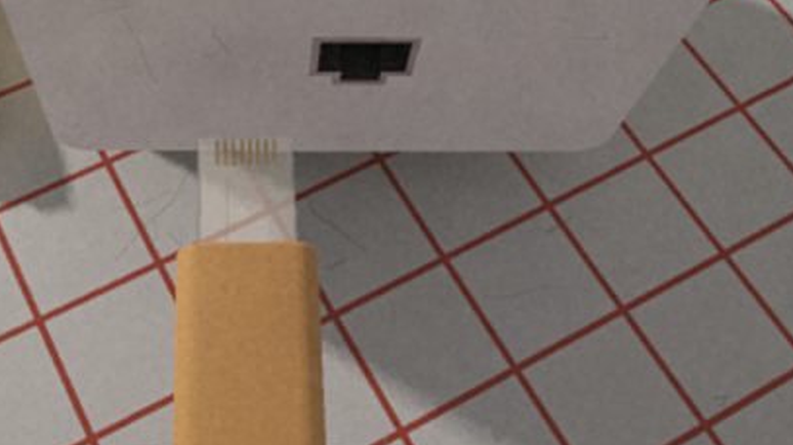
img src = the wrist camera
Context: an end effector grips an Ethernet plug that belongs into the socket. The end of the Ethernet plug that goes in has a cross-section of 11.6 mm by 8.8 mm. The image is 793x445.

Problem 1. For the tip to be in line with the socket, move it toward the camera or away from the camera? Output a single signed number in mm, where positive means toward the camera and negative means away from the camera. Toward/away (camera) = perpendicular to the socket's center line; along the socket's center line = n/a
-1.2
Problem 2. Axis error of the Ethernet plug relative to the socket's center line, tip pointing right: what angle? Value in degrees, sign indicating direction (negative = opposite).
-1
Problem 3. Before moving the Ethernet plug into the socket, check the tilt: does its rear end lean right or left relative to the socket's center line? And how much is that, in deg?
1° right
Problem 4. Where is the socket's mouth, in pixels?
(363, 57)
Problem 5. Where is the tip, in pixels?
(245, 149)
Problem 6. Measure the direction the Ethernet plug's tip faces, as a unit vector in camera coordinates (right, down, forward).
[-0.02, -0.91, 0.42]
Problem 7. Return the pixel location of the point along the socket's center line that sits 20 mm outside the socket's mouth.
(371, 192)
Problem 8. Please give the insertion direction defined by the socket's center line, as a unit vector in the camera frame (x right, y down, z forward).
[-0.01, -0.91, 0.42]
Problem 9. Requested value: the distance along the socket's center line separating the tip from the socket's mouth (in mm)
13.9
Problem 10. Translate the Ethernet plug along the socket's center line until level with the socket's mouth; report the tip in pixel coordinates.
(246, 56)
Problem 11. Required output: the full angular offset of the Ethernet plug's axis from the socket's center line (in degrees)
1
